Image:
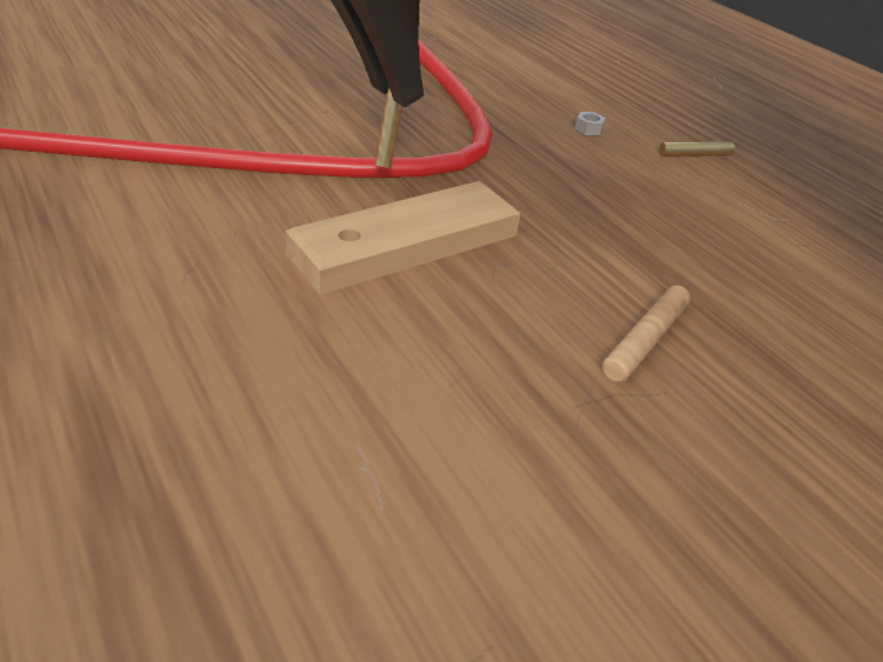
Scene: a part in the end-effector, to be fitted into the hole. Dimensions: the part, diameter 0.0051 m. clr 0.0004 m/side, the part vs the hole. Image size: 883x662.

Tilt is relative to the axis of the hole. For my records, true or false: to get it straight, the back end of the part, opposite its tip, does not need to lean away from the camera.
True
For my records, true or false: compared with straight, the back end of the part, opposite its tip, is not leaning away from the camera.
False
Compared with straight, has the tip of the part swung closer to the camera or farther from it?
closer
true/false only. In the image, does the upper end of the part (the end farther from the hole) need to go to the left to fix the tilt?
true
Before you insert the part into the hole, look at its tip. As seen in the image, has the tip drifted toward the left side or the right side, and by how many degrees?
The left side, 8 degrees
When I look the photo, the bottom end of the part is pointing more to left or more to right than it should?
left
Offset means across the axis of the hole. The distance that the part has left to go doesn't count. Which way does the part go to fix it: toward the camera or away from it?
Toward the camera, 35.9 mm.
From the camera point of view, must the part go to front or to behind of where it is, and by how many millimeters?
To front, 35.9 mm
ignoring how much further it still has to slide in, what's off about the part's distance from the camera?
it's too far
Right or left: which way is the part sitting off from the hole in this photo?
right
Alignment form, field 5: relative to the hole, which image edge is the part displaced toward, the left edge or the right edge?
Right edge
